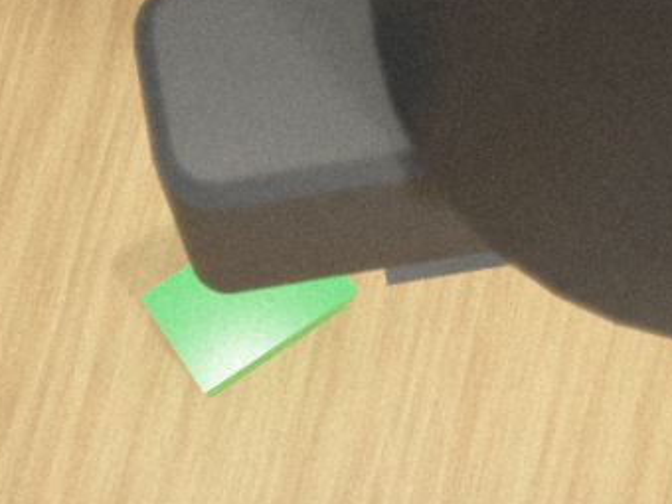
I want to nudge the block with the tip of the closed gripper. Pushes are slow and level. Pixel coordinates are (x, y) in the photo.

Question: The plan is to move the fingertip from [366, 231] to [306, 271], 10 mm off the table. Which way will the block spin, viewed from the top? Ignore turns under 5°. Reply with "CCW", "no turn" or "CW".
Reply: no turn
